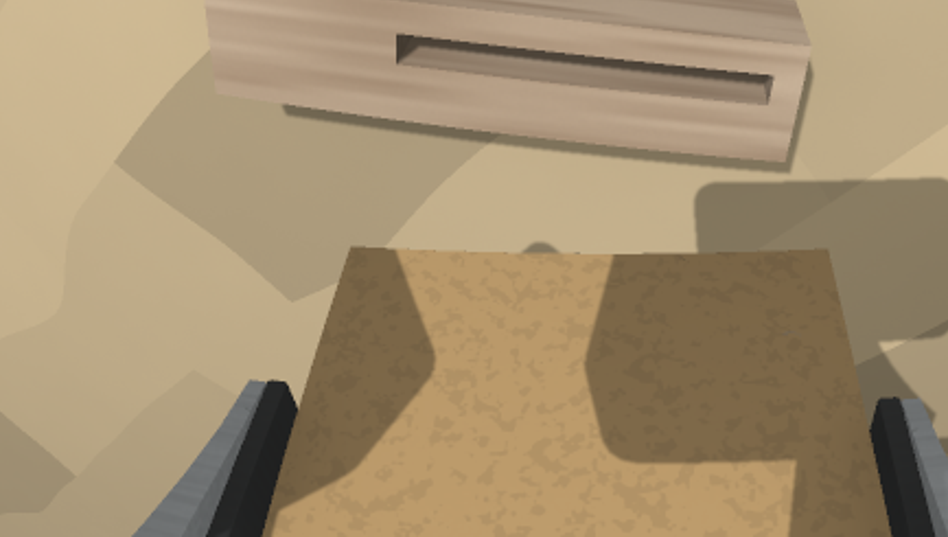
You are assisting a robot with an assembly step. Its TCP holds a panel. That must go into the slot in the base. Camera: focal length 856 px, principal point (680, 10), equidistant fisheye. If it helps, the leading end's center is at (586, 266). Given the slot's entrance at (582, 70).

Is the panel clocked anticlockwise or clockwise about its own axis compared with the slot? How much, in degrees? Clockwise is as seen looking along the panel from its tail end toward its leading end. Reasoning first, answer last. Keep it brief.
Across its leading end, its midline runs from (355, 259) to (825, 261)
Matched to the slot, that would run from (350, 240) to (820, 279)
So it's rolled about 7° anticlockwise
Answer: 7 degrees anticlockwise

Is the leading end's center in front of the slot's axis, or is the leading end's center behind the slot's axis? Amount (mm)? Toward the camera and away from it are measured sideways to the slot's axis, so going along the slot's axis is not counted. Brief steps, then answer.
Leading end at (586, 266), slot at (582, 70)
Gap along the axis ≈ 39.9 mm
Pushed straight in, it lands at (602, 108)
Its miss has a component of 34.6 px away from the viewer
Scale that way ≈ 5.14 px/mm
Offset = 34.6 / 5.14 = 6.7 mm
Answer: 6.7 mm behind

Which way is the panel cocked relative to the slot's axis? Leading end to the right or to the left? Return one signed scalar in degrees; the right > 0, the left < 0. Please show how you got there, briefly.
Leading end at (586, 266)
30 mm back along its center line: (575, 465)
If it were straight, that would be at (568, 451)
The difference has a component of 8.8 px to the right
At about 9.48 px/mm, that's 8.8 / 9.48 = 0.9 mm
Its tail end leans asin(0.9 / 30) = 2° that way, so its leading end points to the left
Answer: -2

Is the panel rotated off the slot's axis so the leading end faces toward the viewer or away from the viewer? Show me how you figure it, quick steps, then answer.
If it were straight, the panel would be seen about 42° from end-on
It's seen about 47° from end-on
Its tail end leans 47 - 42 = 5° away from the viewer, so its leading end points toward the viewer
Answer: Toward
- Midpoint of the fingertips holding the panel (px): (576, 433)
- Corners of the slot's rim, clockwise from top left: (396, 33), (774, 75), (768, 105), (396, 64)
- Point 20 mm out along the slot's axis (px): (571, 137)
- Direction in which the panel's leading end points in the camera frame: [-0.04, -0.50, 0.86]
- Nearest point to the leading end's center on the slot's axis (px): (558, 223)
